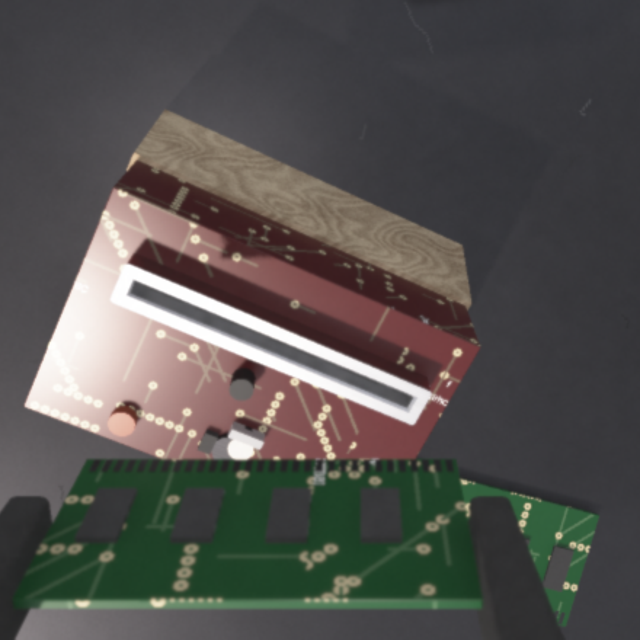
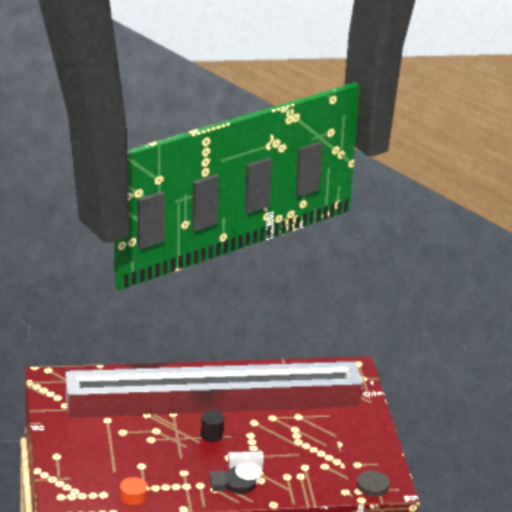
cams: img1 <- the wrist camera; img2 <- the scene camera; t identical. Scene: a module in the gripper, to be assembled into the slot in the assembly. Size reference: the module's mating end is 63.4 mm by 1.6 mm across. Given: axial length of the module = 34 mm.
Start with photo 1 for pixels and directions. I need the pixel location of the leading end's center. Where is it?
(271, 462)
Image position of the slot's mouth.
(275, 348)
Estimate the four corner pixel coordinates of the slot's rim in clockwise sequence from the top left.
(134, 281), (414, 398), (407, 409), (129, 294)
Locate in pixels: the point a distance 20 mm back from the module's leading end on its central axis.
(258, 537)
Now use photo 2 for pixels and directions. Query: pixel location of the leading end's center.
(236, 248)
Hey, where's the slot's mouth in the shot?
(215, 377)
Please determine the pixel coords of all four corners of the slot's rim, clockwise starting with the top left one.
(79, 378), (346, 369), (348, 377), (80, 386)
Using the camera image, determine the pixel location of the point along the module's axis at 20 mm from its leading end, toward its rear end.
(239, 173)
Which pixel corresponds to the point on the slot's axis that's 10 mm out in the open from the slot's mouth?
(218, 344)
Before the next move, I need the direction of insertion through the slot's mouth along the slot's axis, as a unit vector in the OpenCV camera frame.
[-0.12, 0.80, 0.59]
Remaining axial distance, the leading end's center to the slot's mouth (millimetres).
38 mm
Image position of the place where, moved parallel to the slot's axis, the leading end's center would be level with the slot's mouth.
(226, 381)
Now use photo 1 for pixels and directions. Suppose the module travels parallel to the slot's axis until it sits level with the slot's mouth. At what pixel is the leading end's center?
(282, 358)
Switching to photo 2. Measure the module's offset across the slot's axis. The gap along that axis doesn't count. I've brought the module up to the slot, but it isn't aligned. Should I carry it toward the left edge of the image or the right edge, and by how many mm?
The left edge, 3 mm
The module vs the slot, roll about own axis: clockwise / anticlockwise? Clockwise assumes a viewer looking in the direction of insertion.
Anticlockwise
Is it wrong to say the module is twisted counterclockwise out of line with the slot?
No
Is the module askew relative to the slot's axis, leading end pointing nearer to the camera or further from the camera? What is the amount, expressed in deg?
0.5° further
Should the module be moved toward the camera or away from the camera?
away from the camera
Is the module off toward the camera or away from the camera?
toward the camera
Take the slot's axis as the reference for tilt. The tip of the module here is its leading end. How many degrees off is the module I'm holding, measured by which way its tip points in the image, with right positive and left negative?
2.1°
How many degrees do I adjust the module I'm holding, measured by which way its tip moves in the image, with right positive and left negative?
-2.1°
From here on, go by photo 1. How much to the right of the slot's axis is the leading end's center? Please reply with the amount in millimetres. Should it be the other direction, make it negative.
2
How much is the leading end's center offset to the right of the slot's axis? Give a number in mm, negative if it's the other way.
2
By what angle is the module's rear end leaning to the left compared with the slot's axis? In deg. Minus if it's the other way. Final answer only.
2.1
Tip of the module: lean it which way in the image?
Left
